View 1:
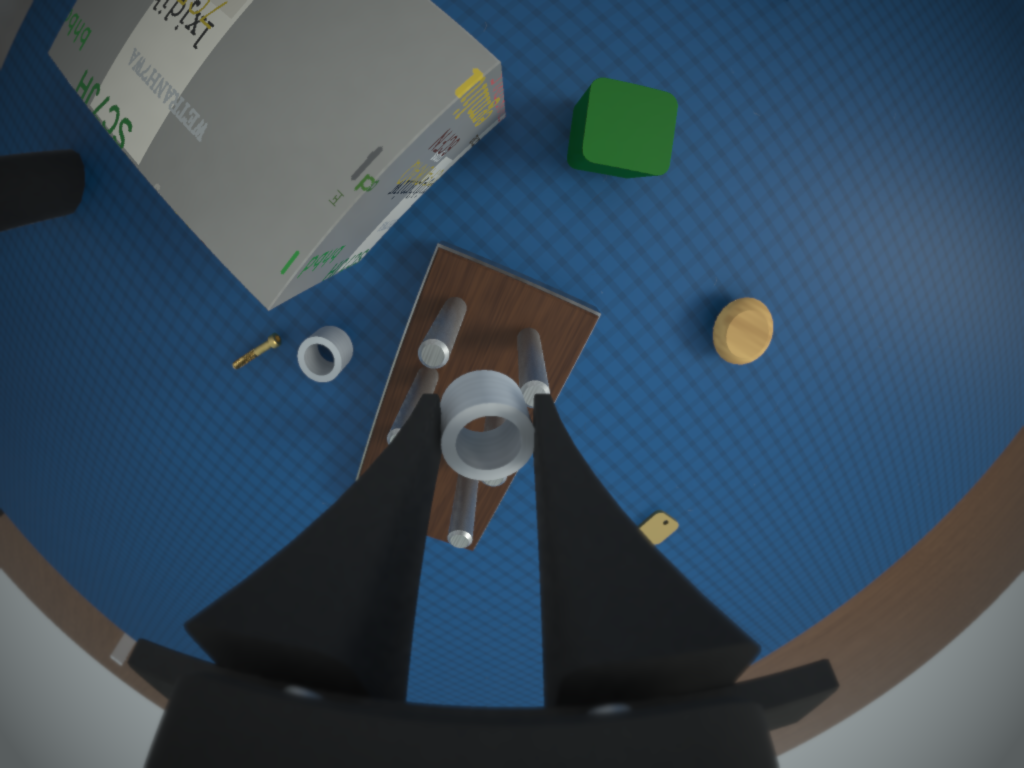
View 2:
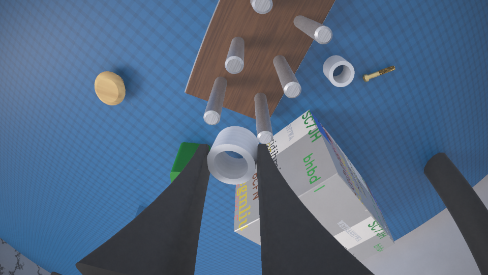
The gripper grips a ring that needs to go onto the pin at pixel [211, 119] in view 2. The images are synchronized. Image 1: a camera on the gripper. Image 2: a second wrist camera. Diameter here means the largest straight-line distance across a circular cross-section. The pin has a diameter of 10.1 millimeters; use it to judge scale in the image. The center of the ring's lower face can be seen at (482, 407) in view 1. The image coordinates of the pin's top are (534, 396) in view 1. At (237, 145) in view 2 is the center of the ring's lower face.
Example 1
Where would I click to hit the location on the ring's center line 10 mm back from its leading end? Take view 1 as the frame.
(485, 426)
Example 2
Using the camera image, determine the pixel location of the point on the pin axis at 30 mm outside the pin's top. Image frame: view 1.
(539, 445)
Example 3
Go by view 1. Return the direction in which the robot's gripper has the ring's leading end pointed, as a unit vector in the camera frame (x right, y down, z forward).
[-0.15, -0.47, 0.87]
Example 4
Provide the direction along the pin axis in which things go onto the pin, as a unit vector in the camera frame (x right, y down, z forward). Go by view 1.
[0.00, -0.41, 0.91]
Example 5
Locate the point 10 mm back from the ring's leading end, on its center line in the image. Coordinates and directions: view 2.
(233, 156)
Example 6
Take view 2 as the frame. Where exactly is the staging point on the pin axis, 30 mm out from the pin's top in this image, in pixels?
(204, 150)
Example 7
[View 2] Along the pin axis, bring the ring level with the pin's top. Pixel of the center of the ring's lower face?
(238, 126)
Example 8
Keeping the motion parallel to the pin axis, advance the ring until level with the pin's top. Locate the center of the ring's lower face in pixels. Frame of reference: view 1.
(485, 380)
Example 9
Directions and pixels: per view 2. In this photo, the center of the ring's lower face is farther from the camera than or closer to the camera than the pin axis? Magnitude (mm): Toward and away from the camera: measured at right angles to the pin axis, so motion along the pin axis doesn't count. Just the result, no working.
3 mm farther
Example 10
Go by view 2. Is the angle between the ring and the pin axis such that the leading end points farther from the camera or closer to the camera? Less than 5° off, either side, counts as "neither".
neither
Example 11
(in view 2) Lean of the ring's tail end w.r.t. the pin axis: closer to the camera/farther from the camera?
Closer
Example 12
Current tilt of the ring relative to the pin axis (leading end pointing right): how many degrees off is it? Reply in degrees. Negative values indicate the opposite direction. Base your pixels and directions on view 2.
9
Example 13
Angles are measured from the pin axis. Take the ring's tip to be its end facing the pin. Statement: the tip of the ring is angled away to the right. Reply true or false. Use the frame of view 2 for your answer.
true
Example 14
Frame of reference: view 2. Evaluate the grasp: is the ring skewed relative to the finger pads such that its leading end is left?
No
